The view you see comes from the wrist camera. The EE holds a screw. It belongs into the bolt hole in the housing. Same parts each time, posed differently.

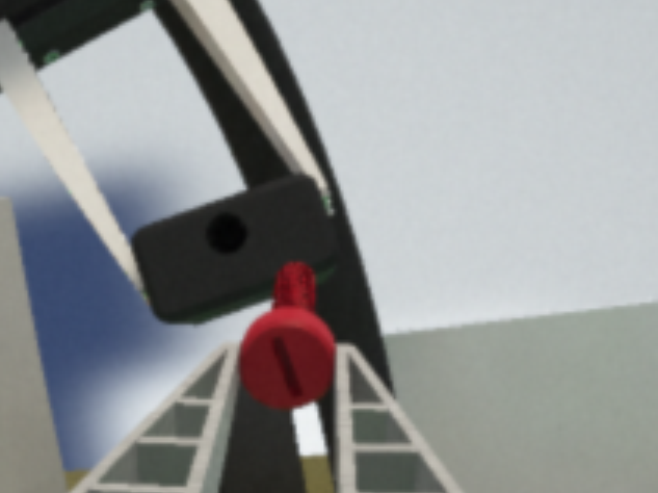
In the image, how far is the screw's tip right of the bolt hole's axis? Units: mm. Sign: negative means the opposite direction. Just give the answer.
15.1

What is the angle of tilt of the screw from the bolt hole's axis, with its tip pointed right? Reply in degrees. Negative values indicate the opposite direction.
2

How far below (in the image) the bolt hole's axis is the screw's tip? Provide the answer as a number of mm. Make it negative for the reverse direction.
11.4
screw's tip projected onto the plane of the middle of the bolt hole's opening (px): (295,285)
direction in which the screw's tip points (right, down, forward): [0.04, -0.36, 0.93]

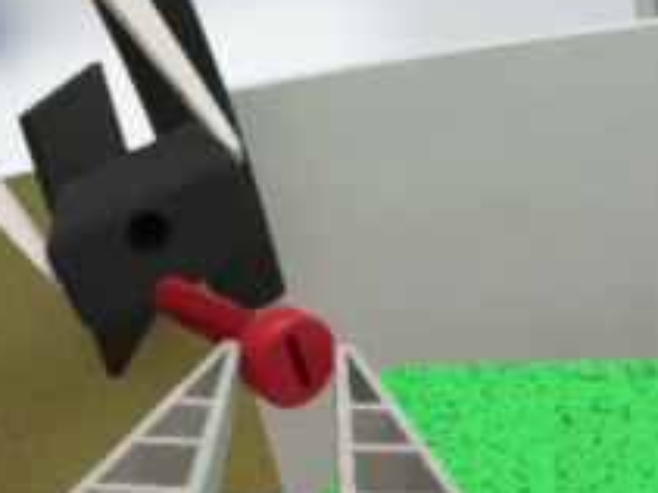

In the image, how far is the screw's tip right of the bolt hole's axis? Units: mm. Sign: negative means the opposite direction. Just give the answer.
3.2

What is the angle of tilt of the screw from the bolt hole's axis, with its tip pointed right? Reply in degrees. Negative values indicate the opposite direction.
-21

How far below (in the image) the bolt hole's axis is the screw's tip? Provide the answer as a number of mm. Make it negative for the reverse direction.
9.6
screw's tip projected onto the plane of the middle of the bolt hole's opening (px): (166,278)
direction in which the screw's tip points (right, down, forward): [-0.53, -0.27, 0.81]

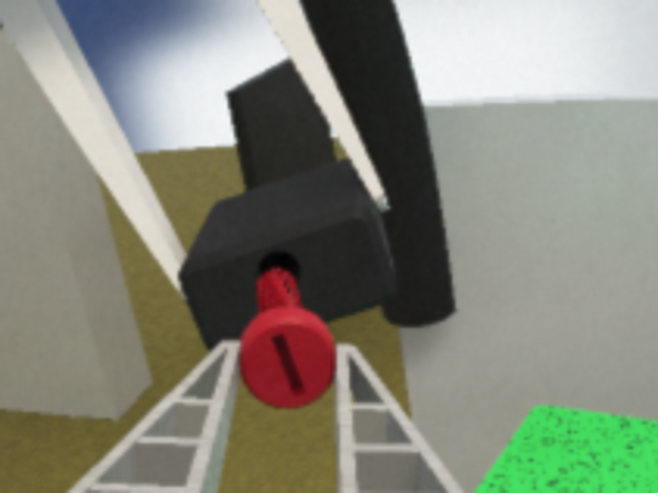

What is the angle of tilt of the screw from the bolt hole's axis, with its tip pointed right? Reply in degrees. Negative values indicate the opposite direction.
-5

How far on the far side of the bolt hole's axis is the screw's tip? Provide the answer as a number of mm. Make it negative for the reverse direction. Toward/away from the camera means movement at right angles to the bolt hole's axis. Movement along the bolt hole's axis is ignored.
0.3
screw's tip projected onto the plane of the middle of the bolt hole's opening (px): (278,272)
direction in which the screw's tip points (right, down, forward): [-0.05, -0.32, 0.95]

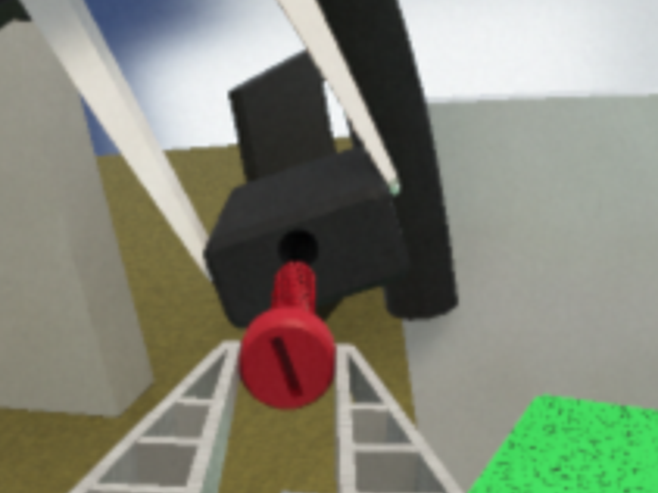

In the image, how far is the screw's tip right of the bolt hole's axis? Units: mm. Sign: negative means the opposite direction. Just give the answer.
0.0

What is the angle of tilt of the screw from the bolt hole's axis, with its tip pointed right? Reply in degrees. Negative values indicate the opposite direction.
0

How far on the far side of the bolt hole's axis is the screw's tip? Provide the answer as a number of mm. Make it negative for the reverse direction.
0.0
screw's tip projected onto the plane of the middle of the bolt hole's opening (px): (298,249)
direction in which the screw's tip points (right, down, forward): [0.04, -0.36, 0.93]

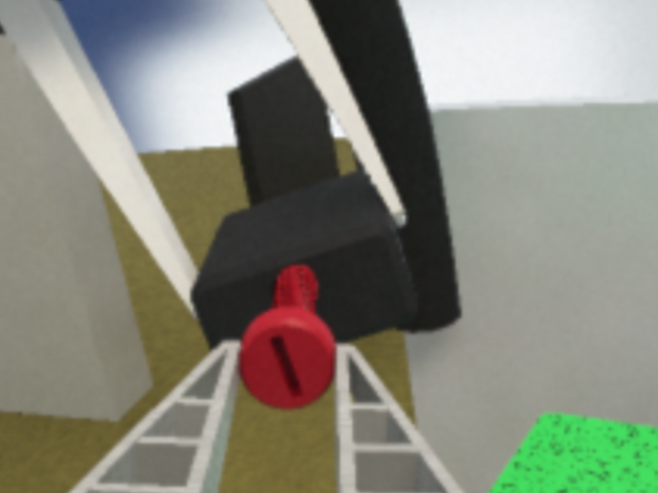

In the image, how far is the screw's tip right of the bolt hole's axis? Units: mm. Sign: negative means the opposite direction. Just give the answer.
0.2

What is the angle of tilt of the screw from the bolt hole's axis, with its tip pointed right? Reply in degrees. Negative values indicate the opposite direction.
0

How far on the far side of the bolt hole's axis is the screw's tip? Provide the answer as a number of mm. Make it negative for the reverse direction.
-2.5
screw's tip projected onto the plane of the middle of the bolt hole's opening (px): (297,279)
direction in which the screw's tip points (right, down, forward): [0.05, -0.35, 0.94]

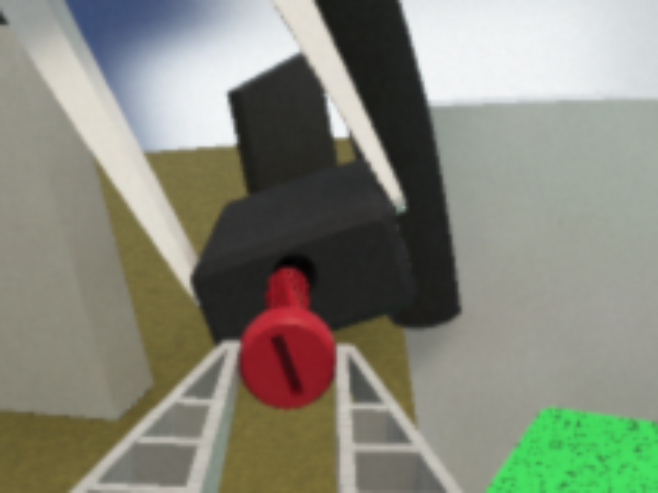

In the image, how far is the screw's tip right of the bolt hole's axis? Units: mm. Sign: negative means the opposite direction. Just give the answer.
-1.3

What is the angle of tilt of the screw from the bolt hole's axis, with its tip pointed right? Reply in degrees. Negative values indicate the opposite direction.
-2

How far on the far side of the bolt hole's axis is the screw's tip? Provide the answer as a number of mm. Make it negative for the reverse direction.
1.2
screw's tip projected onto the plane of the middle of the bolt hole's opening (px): (288,280)
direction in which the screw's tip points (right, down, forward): [0.01, -0.33, 0.94]
